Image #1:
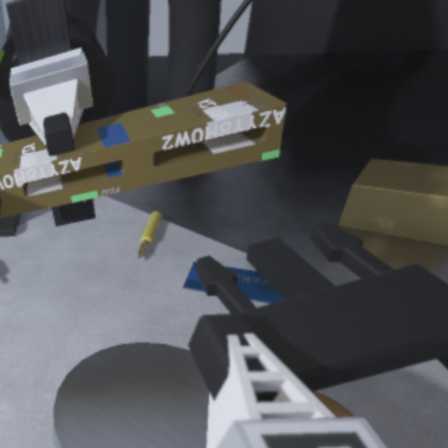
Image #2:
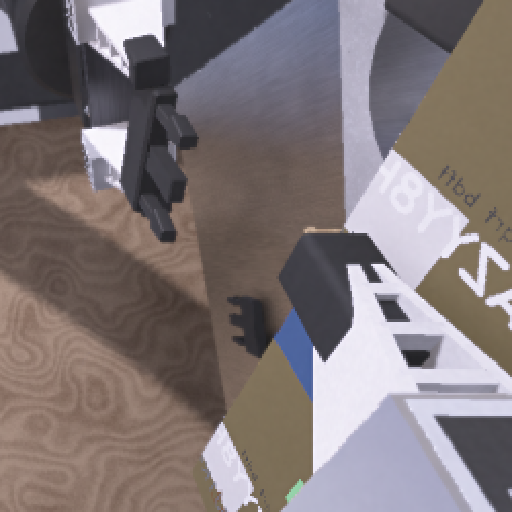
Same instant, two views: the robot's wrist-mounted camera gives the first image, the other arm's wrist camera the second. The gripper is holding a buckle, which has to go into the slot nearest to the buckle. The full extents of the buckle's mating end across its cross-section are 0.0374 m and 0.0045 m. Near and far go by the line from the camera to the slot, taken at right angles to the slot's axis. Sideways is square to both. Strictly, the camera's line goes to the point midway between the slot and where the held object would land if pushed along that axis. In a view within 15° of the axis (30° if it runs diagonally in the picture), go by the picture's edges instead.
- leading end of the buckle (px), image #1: (260, 247)
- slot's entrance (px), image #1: (208, 147)
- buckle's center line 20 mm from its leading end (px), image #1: (315, 297)
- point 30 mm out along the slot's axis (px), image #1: (241, 180)
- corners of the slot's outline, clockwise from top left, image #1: (152, 152), (268, 125), (266, 141), (153, 167)
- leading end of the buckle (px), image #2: (178, 191)
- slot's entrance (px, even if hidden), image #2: (266, 412)
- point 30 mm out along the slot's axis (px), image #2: (205, 296)
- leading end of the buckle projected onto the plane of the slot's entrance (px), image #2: (294, 395)
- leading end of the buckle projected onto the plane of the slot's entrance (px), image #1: (190, 160)
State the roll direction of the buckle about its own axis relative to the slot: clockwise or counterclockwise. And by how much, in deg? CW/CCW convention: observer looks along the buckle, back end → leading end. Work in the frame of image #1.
clockwise, 1°
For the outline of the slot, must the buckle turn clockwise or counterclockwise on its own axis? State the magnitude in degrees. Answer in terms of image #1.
counterclockwise, 1°
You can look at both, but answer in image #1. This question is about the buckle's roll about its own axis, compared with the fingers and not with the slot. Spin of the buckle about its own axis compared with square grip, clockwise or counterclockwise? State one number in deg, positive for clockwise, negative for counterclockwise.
-13
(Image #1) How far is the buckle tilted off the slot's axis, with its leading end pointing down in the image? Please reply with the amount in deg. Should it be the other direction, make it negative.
-2
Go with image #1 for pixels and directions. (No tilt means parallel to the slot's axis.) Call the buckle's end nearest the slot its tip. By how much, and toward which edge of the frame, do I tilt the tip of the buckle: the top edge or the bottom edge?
2° toward the bottom edge
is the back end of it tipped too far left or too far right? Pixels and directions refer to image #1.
right
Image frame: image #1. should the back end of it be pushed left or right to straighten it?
left
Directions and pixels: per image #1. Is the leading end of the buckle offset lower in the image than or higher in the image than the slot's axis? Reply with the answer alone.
lower
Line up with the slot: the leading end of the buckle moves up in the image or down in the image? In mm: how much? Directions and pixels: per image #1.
up, 5.0 mm
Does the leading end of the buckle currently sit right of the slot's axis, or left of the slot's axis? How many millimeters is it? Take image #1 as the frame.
left, 5.0 mm
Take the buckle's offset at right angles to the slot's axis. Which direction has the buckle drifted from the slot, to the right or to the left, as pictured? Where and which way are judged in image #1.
It has drifted to the left.
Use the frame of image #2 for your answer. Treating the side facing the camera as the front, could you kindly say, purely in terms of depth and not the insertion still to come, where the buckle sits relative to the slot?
In front of it
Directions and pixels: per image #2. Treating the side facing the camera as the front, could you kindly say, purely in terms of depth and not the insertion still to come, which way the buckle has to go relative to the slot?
Toward the back
